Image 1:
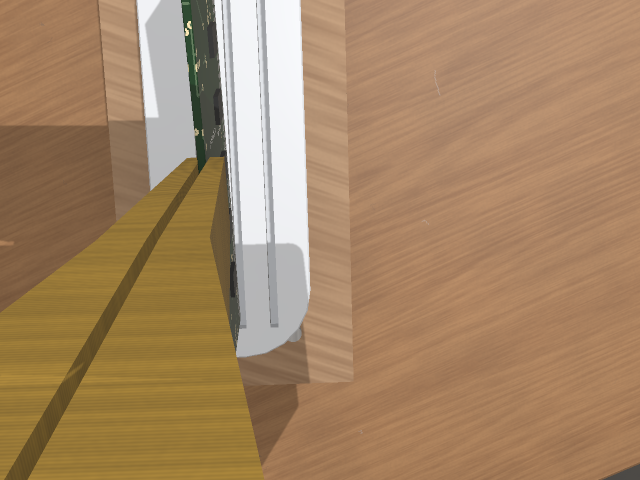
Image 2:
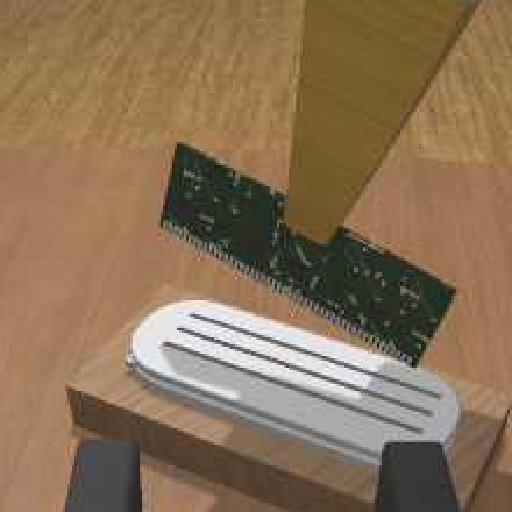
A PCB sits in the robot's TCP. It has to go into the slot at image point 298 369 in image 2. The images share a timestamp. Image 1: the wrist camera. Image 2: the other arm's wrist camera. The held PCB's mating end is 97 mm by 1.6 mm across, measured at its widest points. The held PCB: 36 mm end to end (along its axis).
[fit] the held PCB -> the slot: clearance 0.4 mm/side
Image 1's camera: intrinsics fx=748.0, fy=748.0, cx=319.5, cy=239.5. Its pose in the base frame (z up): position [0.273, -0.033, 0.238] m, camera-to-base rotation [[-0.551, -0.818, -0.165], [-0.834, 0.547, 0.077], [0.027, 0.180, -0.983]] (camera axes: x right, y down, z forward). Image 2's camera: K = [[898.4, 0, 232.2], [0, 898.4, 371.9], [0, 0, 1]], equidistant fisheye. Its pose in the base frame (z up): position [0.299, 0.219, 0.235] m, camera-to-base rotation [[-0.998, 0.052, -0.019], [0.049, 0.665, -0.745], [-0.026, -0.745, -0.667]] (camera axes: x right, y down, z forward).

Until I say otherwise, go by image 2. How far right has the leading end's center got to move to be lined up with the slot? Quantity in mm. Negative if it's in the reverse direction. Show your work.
Leading end at (284, 294), slot at (298, 369)
Gap along the axis ≈ 29.8 mm
Pushed straight in, it lands at (283, 363)
Its miss has a component of 15.2 px left
Scale that way ≈ 2.9 px/mm
Offset = 15.2 / 2.9 = 5.2 mm
=> 5.2

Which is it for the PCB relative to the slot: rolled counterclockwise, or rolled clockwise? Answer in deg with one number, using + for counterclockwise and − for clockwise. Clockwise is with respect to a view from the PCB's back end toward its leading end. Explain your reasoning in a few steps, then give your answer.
Across its leading end, its midline runs from (166, 229) to (408, 364)
Matched to the slot, that would run from (166, 229) to (408, 364)
So it's rolled about 0°
=> 0

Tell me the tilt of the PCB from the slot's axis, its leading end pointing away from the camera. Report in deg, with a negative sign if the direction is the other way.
7

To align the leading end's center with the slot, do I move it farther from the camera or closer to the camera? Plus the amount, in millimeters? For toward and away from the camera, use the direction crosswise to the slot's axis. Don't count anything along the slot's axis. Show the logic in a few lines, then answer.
Leading end at (284, 294), slot at (298, 369)
Gap along the axis ≈ 29.8 mm
Pushed straight in, it lands at (283, 363)
Its miss has a component of 5.4 px farther from the camera
Scale that way ≈ 1.92 px/mm
Offset = 5.4 / 1.92 = 2.8 mm
=> 2.8 mm closer

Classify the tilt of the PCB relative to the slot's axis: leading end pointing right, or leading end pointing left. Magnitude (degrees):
14° left

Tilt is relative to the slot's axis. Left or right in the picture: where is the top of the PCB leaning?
Right
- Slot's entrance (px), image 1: (233, 158)
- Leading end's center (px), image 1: (222, 142)
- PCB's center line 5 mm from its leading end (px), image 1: (220, 149)
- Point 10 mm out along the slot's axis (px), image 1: (230, 161)
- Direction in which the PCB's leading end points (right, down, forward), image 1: [-0.02, -0.44, 0.90]
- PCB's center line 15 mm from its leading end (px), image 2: (296, 261)
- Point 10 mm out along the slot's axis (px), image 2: (299, 346)
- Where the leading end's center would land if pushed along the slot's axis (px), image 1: (233, 136)
